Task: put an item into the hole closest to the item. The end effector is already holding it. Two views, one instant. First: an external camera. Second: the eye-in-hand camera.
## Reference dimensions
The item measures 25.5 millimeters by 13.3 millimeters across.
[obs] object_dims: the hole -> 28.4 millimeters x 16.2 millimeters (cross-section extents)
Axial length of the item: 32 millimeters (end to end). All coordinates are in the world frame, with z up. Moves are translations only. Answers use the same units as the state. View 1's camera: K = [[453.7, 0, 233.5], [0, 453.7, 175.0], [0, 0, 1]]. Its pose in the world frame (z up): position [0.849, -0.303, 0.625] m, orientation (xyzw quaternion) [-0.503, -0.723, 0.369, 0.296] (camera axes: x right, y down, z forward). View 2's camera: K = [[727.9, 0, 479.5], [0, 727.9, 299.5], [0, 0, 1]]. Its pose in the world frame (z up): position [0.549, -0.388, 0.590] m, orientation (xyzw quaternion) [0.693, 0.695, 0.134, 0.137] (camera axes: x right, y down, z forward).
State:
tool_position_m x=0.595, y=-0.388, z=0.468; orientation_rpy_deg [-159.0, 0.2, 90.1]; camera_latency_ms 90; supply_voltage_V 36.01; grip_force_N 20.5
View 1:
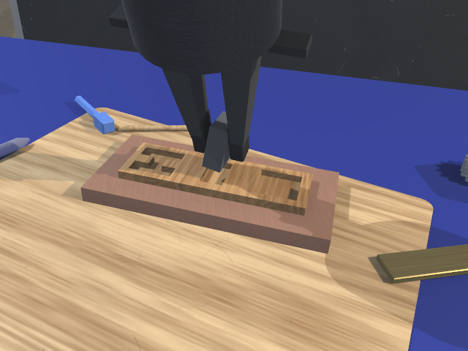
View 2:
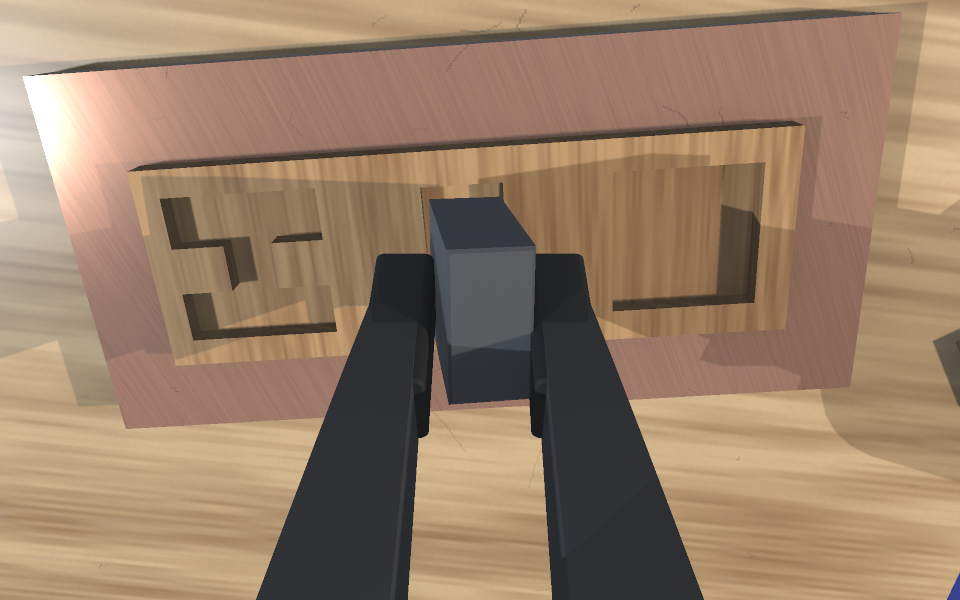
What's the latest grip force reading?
20.5 N

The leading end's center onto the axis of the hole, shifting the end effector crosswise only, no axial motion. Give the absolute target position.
x=0.596, y=-0.388, z=0.468
